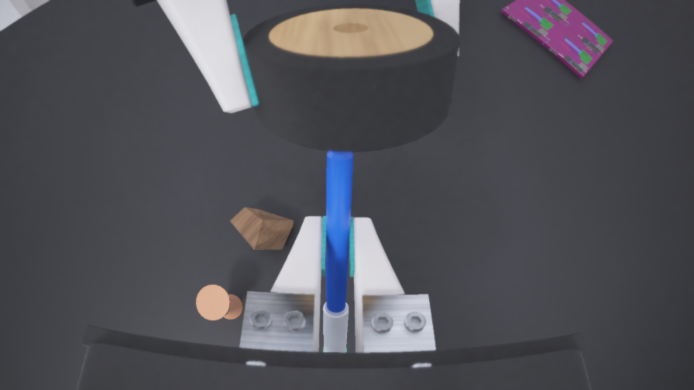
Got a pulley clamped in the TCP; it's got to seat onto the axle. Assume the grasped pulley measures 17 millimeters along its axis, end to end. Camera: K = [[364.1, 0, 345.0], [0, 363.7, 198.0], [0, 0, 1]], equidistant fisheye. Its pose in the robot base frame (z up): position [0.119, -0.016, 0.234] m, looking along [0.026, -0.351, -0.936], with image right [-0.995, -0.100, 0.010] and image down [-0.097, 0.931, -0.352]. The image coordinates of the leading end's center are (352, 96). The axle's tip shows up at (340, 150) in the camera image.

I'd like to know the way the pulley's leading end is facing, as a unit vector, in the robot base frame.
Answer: [-0.08, 0.42, -0.90]
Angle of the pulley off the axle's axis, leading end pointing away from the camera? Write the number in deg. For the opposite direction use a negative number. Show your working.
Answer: Leading end at (352, 96)
10 mm back along its center line: (351, 56)
If it were straight, that would be at (354, 54)
The difference has a component of 1.5 px toward the camera
At about 0.81 px/mm, that's 1.5 / 0.81 = 1.9 mm
Its rear end leans asin(1.9 / 10) = 11° that way, so its leading end points away from the camera
=> 11
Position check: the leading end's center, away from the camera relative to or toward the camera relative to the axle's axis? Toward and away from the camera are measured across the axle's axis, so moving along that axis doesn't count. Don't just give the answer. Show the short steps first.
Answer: Leading end at (352, 96), axle at (340, 150)
Gap along the axis ≈ 16.0 mm
Pushed straight on, it lands at (349, 158)
Its miss has a component of 7.3 px toward the camera
Scale that way ≈ 1.72 px/mm
Offset = 7.3 / 1.72 = 4.2 mm
=> Toward
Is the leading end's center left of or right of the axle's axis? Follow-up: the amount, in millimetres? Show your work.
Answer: Leading end at (352, 96), axle at (340, 150)
Gap along the axis ≈ 16.0 mm
Pushed straight on, it lands at (349, 158)
Its miss has a component of 9.5 px right
Scale that way ≈ 3.93 px/mm
Offset = 9.5 / 3.93 = 2.4 mm
=> Right, 2.4 mm
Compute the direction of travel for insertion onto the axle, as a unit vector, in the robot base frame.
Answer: [-0.03, 0.59, -0.81]
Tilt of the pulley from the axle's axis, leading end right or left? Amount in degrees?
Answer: Right, 3°
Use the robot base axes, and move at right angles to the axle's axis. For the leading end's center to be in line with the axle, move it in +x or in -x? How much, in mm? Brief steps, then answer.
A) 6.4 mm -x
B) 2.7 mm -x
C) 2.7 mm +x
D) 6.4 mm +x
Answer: Move right ≈ -2.4 mm, along [-1.00, -0.07, -0.01]
Move away from the camera ≈ 4.3 mm, along [0.06, -0.80, -0.59]
x: -2.4 × -1.0 + 4.3 × 0.06 = 2.7 mm
=> C
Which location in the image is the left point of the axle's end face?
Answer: (330, 150)
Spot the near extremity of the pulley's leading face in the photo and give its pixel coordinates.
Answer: (352, 154)
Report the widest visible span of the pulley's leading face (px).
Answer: 194 px
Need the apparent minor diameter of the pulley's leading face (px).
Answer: 94 px
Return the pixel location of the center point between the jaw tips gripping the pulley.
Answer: (355, 78)
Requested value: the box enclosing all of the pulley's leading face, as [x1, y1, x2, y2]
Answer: [255, 60, 449, 154]
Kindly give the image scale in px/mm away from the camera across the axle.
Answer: 1.7
